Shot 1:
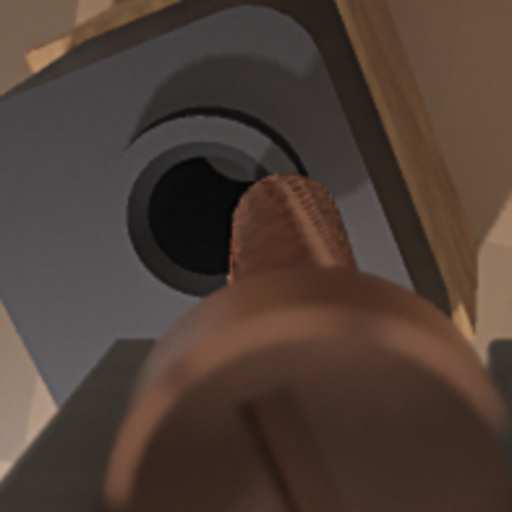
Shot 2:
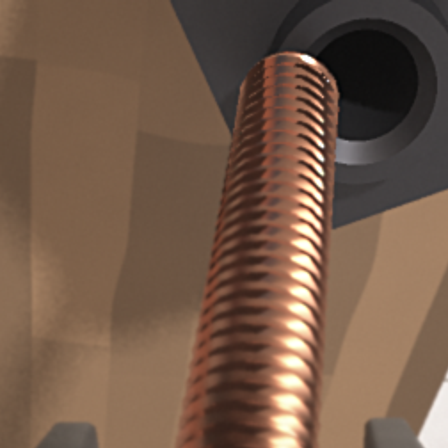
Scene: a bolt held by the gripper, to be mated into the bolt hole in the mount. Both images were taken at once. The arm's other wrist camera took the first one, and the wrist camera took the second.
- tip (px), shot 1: (287, 225)
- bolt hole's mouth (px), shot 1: (207, 221)
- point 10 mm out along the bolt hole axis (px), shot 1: (195, 247)
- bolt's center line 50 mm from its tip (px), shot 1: (304, 368)
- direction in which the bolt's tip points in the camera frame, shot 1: [-0.09, -0.31, 0.95]
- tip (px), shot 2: (289, 98)
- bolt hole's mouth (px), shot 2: (363, 96)
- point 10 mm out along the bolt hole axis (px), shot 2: (369, 138)
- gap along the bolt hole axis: 0.7 mm
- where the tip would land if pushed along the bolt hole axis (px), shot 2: (289, 95)
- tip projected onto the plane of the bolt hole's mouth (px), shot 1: (287, 223)

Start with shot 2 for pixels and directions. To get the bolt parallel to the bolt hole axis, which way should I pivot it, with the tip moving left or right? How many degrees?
left, 5.4 degrees

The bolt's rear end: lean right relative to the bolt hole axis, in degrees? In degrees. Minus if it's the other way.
-5.4

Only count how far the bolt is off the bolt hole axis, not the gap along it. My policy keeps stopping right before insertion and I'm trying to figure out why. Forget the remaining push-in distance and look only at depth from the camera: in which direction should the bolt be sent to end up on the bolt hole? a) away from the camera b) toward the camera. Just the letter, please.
a

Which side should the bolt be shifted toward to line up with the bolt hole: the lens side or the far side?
the far side

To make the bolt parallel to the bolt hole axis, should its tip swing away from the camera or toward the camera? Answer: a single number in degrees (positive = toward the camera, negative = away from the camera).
-3.1

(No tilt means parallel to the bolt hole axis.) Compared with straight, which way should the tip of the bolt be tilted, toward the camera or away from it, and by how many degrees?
Away from the camera, 3.1°

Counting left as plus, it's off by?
8.6 mm

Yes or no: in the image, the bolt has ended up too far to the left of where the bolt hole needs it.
Yes

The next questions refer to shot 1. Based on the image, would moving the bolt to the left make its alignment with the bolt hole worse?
No

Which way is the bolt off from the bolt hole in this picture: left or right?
right
